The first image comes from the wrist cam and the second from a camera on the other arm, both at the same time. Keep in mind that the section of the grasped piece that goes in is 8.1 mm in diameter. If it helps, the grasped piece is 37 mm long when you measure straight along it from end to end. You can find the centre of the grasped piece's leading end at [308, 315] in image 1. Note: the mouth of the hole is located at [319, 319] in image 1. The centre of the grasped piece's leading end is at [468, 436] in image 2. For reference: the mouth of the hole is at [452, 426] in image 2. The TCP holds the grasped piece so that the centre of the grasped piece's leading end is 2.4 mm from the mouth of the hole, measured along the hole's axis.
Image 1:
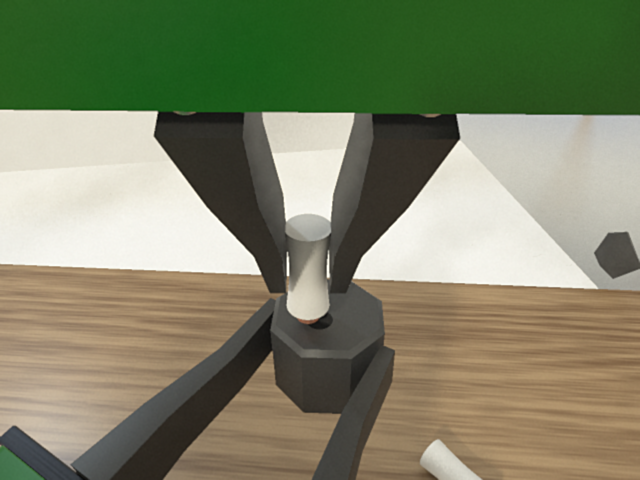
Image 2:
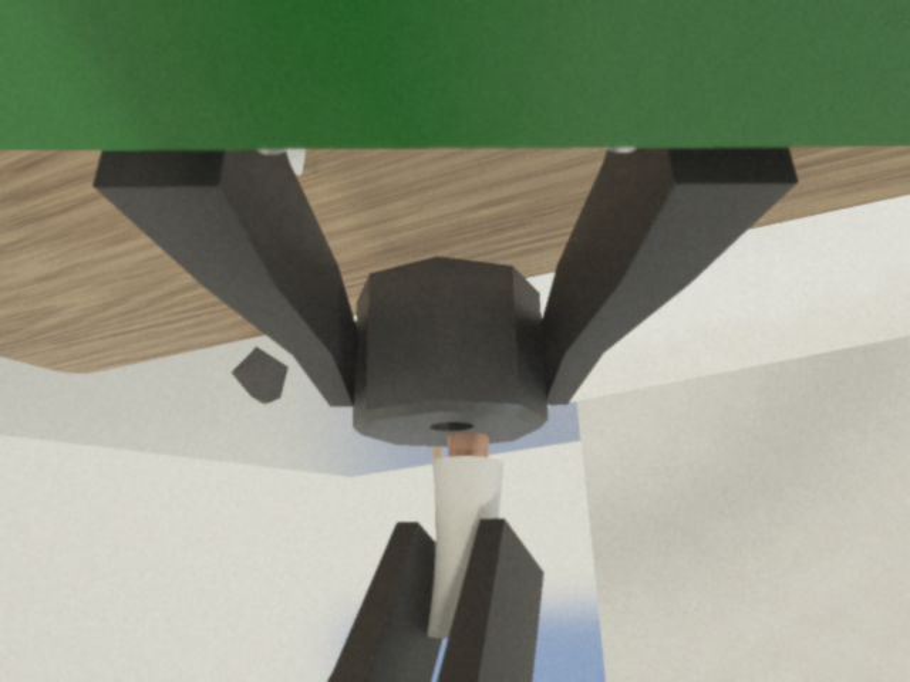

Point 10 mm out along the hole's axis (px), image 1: [319, 297]
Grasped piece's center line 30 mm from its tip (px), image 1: [308, 244]
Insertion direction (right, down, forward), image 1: [0.01, 0.82, 0.57]
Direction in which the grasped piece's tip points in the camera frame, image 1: [-0.02, 0.80, 0.60]
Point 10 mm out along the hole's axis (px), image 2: [452, 476]
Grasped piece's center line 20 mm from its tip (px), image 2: [467, 540]
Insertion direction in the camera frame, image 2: [-0.02, -0.94, 0.33]
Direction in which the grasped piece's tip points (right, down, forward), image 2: [0.02, -0.94, 0.34]
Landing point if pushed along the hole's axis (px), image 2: [467, 424]
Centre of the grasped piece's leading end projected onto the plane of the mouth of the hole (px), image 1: [308, 320]
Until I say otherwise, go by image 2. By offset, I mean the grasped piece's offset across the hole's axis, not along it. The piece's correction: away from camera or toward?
Away from the camera.
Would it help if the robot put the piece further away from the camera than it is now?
Yes
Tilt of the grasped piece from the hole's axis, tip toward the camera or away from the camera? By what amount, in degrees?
Away, 0.8°
